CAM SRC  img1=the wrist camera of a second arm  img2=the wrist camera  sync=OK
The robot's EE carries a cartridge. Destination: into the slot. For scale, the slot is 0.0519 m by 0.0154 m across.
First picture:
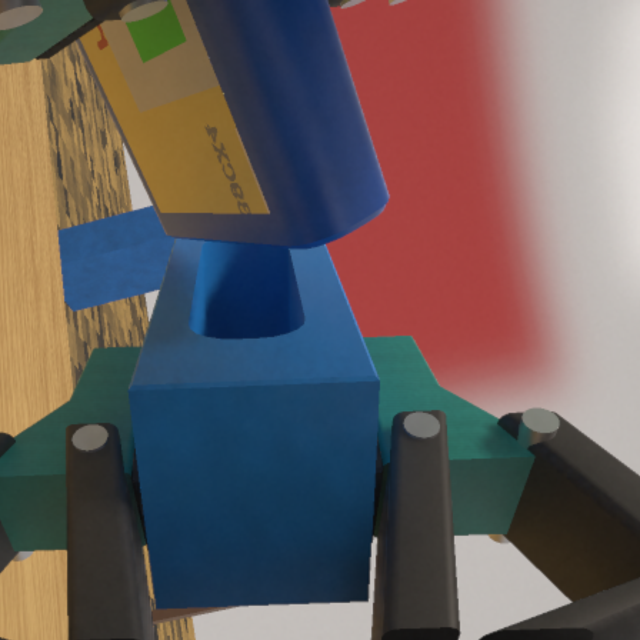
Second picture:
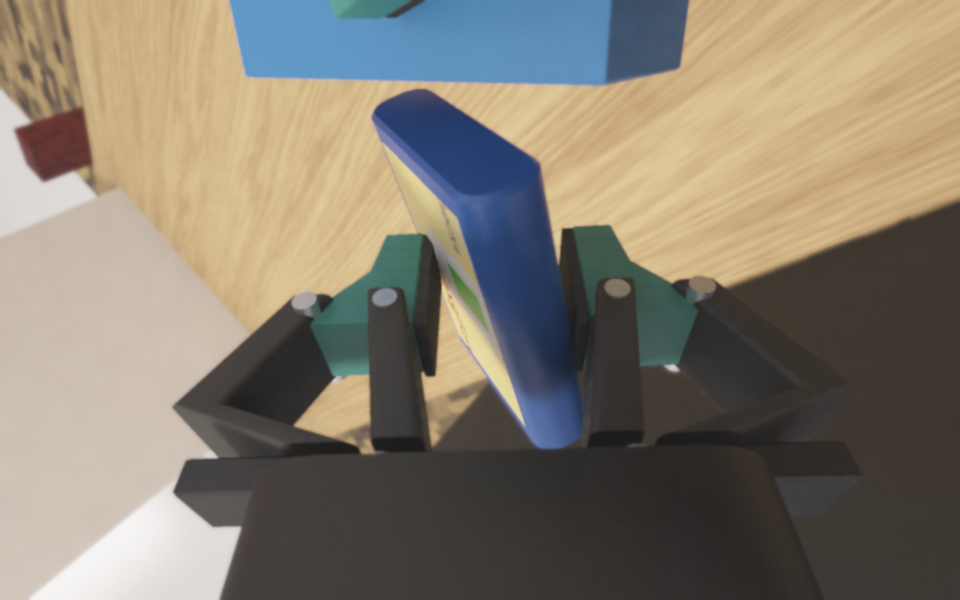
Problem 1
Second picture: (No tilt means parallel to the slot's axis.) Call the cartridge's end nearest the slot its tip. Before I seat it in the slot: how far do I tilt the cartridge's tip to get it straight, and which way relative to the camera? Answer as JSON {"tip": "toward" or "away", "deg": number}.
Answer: {"tip": "away", "deg": 16}
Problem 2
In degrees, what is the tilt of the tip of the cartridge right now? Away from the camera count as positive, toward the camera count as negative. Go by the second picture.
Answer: -16°
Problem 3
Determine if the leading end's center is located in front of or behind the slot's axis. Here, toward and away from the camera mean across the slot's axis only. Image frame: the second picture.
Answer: In front
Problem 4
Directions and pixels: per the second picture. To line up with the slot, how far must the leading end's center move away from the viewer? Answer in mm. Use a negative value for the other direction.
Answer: +4.6
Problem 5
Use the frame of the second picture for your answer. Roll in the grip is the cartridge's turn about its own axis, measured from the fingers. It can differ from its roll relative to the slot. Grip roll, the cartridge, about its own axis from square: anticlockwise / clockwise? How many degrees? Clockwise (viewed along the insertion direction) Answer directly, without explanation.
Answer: 27° clockwise
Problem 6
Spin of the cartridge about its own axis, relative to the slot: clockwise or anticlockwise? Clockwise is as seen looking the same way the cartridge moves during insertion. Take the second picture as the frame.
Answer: Anticlockwise
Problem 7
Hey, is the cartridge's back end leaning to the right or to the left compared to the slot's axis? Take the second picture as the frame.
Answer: Right
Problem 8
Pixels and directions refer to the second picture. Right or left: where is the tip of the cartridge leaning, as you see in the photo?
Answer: left
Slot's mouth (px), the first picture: x=245, y=276
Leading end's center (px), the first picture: x=261, y=223
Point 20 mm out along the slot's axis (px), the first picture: x=240, y=139
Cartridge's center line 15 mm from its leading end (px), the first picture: x=219, y=120
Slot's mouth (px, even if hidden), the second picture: x=428, y=73
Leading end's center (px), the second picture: x=440, y=131
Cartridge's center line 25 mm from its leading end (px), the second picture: x=475, y=243
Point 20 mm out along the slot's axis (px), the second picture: x=436, y=187
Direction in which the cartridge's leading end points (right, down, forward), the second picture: [-0.24, -0.70, -0.67]
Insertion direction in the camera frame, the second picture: [-0.03, -0.89, -0.45]
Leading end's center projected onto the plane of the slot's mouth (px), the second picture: x=437, y=75
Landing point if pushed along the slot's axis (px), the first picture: x=263, y=283
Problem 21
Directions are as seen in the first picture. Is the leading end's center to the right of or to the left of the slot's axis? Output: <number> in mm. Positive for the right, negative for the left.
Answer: +2.6
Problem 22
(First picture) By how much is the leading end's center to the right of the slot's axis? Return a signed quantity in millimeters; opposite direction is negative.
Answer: +2.6
